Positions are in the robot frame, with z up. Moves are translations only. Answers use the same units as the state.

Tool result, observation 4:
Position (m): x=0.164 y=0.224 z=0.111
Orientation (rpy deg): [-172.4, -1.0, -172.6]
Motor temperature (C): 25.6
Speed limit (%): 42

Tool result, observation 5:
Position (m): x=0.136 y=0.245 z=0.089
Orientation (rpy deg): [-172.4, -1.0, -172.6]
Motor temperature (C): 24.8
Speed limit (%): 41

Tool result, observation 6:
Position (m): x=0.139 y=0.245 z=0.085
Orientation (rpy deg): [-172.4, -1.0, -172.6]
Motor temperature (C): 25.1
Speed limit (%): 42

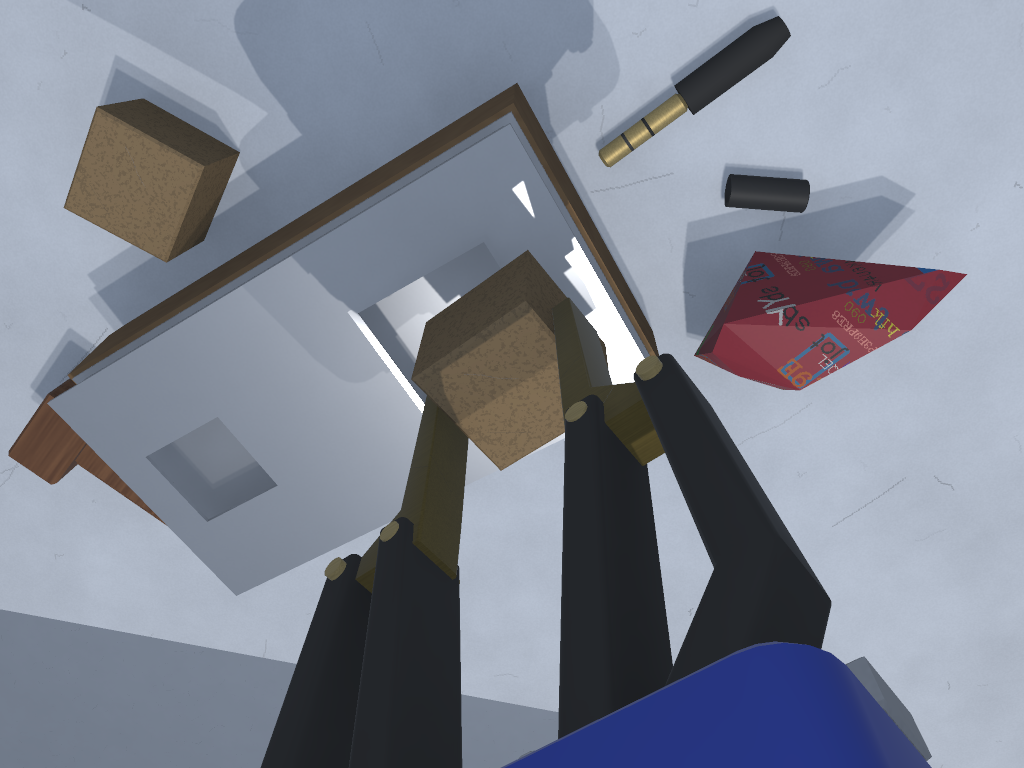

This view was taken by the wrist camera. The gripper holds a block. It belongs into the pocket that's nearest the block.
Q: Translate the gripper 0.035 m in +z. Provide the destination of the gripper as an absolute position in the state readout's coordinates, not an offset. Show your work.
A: Now at x=0.139 y=0.245 z=0.085
Move by x=0.000 y=0.000 z=0.035
x: 0.139 + 0.000 = 0.139
y: 0.245 + 0.000 = 0.245
z: 0.085 + 0.035 = 0.120
Final answer: x=0.139 y=0.245 z=0.120
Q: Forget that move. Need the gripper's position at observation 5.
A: x=0.136 y=0.245 z=0.089
